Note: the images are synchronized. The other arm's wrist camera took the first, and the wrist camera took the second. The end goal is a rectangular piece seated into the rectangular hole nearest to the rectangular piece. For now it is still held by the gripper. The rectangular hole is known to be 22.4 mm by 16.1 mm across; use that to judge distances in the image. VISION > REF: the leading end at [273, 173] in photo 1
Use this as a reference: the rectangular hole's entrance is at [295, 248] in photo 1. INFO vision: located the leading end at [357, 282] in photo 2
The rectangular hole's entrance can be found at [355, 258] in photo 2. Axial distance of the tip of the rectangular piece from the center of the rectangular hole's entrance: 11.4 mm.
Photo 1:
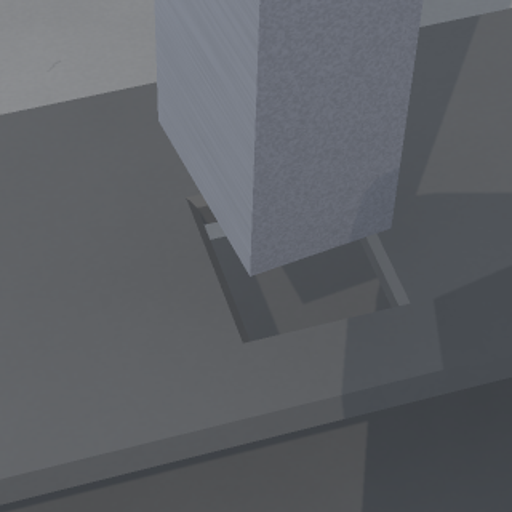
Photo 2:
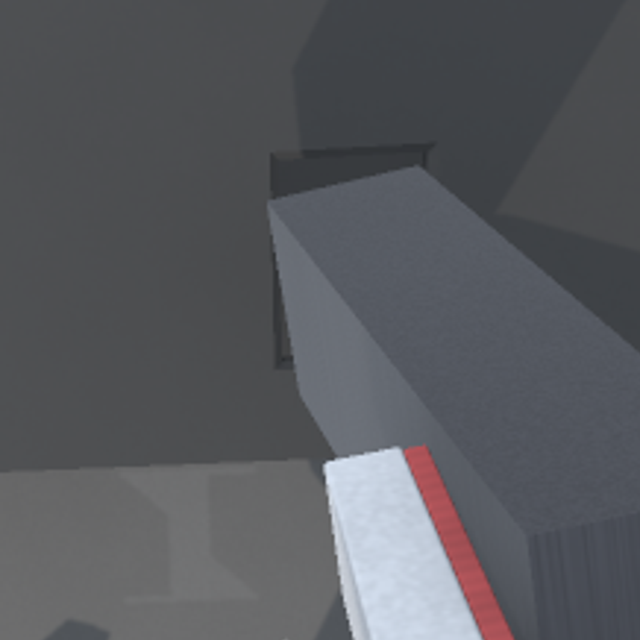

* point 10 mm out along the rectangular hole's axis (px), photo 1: [288, 173]
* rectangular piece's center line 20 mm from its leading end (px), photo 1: [281, 23]
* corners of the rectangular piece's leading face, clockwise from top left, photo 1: [158, 120], [295, 78], [391, 228], [250, 276]
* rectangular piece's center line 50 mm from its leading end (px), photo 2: [514, 472]
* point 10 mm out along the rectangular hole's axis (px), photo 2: [372, 267]
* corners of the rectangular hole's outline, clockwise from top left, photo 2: [279, 160], [429, 151], [430, 354], [283, 361]
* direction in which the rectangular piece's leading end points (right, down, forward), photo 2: [0.01, -0.37, 0.93]
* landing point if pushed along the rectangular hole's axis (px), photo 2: [338, 271]
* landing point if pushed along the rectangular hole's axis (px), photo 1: [281, 260]

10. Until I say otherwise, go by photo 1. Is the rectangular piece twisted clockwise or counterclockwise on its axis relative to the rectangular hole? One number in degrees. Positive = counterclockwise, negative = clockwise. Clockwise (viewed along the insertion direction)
9.9

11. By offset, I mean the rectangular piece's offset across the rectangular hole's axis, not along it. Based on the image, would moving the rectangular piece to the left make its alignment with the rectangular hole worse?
Yes

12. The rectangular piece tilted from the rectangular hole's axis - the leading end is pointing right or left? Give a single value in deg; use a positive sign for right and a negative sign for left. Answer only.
-5.8

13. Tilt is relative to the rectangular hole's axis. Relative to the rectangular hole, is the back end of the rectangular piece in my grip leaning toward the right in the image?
Yes

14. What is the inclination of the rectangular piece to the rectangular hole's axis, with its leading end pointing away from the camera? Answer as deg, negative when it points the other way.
9.9

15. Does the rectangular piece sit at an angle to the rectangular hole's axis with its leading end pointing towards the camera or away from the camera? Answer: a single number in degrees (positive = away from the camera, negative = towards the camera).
9.9

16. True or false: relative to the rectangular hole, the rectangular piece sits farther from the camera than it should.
False

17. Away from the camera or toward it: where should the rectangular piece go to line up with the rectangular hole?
Away from it
